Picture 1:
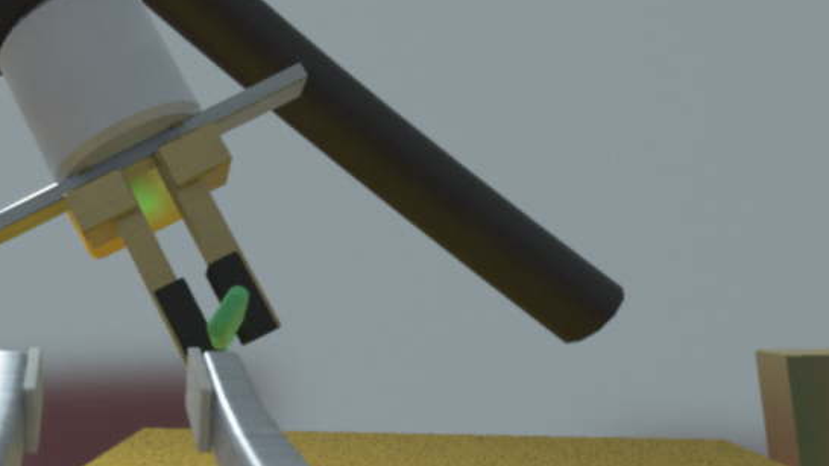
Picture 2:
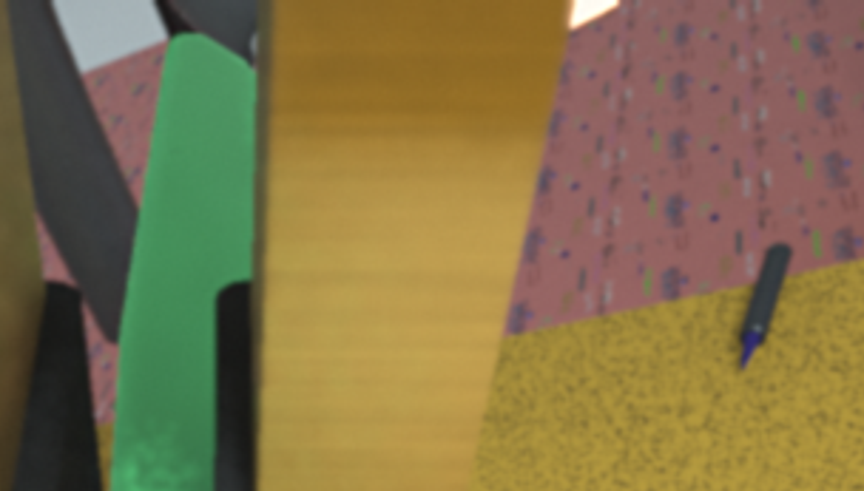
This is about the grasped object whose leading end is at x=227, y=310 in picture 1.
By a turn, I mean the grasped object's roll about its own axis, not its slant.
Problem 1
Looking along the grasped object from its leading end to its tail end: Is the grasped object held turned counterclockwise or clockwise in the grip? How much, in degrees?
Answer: 30° counterclockwise
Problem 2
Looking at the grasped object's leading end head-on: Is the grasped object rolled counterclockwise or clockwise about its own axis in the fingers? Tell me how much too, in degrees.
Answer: 30° counterclockwise
